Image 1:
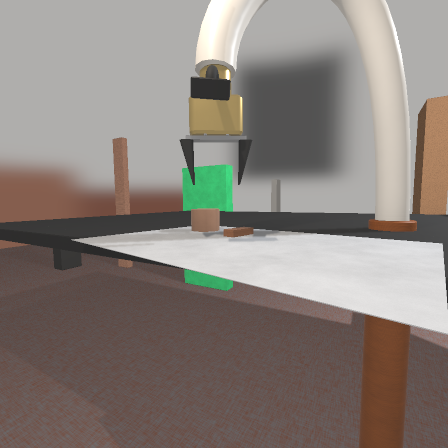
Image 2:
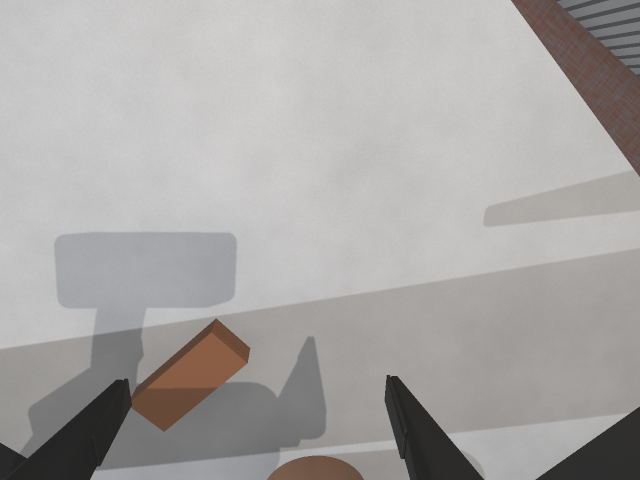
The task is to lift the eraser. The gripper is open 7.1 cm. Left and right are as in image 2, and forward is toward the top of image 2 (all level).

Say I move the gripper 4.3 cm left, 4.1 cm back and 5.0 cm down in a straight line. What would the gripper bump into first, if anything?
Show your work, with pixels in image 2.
Path of the gripper's tip: [259, 389] to [171, 395]
Height above the table: 9.2 cm to 4.2 cm
Nothing is in the way.
Answer: Nothing
